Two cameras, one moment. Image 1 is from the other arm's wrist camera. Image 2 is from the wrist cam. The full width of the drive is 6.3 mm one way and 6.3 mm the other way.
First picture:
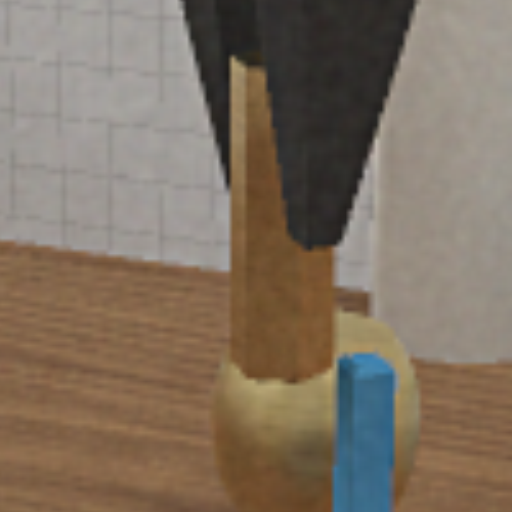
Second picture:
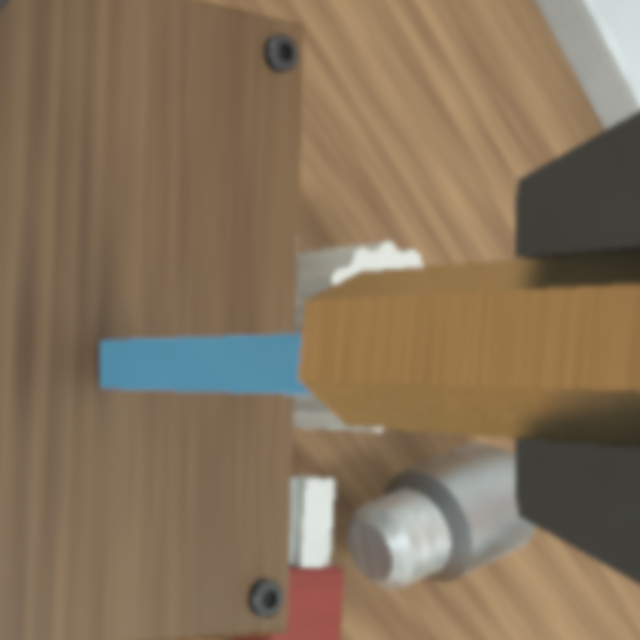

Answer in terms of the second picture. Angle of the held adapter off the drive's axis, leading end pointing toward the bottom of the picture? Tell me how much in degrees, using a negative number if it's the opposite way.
-1
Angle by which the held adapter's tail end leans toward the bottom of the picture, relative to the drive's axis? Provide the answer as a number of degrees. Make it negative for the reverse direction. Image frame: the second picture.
1
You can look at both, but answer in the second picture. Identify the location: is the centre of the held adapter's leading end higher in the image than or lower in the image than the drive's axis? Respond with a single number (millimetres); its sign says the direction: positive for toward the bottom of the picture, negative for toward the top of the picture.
-1.6
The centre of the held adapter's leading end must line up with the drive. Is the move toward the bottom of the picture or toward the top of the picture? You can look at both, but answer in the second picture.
down
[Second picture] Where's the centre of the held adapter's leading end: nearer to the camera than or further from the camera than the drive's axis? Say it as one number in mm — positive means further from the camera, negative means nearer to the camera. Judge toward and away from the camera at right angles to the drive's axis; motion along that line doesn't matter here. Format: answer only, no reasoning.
-11.8
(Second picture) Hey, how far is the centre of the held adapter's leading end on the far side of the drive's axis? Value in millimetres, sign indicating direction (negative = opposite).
-11.8
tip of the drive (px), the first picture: (366, 358)
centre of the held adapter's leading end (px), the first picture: (282, 365)
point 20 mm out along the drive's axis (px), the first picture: (370, 217)
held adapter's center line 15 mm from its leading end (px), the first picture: (282, 259)
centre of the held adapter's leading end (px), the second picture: (351, 348)
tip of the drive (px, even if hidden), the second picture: (442, 364)
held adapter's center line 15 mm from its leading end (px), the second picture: (480, 348)
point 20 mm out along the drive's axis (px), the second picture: (627, 364)
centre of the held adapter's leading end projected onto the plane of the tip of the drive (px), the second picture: (349, 348)
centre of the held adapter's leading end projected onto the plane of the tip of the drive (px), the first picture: (281, 367)
